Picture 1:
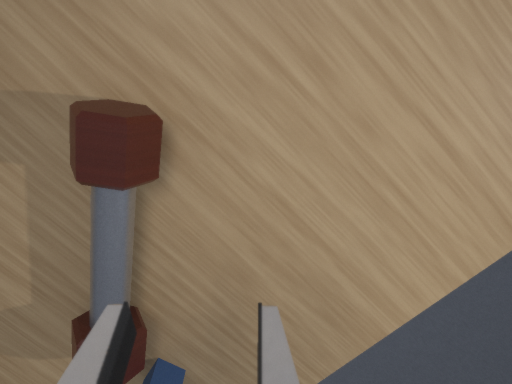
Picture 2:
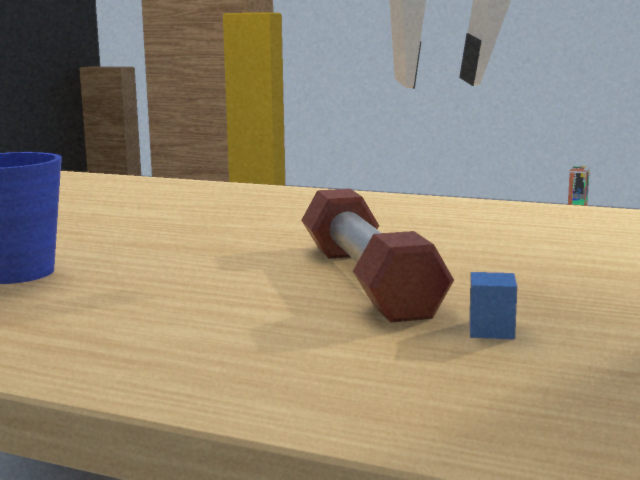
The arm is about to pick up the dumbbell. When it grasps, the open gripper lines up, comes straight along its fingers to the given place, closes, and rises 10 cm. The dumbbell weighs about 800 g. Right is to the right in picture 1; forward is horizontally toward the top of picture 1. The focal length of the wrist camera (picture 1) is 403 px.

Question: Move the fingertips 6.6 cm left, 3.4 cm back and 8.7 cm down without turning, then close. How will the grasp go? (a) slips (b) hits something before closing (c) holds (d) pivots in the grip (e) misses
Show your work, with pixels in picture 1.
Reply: Open fingertips: (69, 266) and (144, 266)
Their height above the table: 3.1 cm
Way in: clear.
The fingers overlap it by 0.5 cm from their tips.
They meet a corner or a slope.
That's too steep for friction to hold.
Answer: a

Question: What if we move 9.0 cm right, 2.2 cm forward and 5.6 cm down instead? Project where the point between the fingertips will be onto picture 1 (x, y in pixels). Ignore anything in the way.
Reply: (412, 197)

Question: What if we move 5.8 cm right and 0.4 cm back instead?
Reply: (362, 329)
